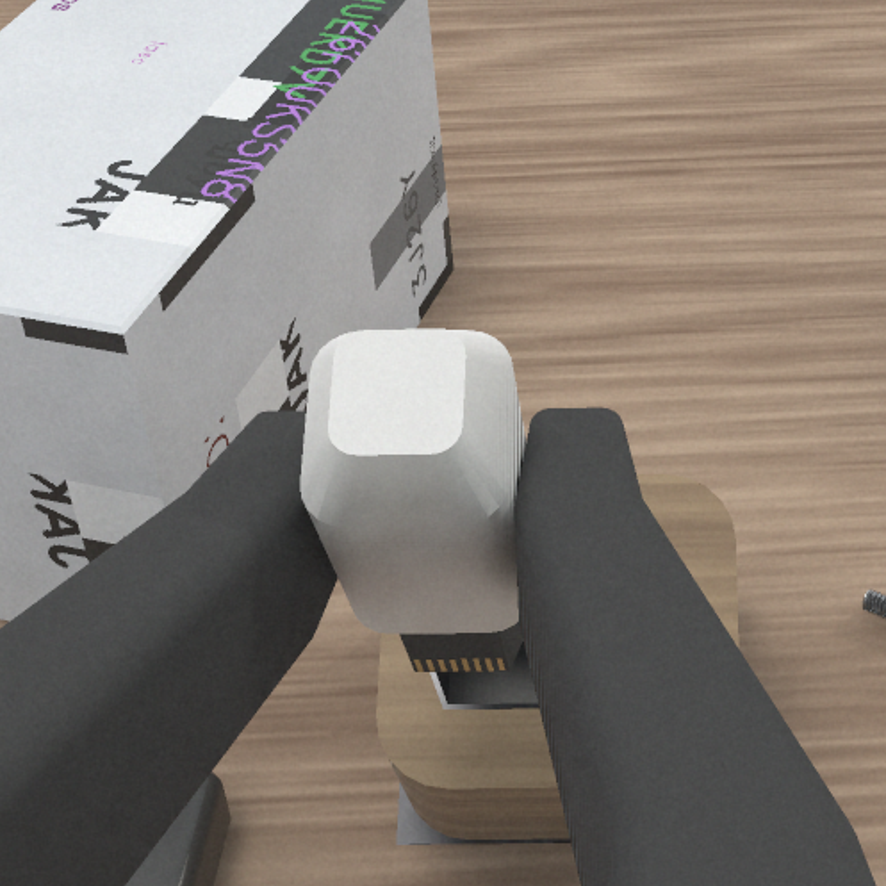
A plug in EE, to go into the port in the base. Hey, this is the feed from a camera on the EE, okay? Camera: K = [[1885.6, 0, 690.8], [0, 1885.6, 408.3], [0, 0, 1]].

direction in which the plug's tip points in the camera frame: [0.00, 0.45, 0.89]
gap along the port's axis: 18 mm
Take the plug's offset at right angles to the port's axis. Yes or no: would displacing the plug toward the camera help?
No
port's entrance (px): (495, 645)
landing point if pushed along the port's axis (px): (482, 672)
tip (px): (465, 612)
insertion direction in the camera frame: [0.00, 0.44, 0.90]
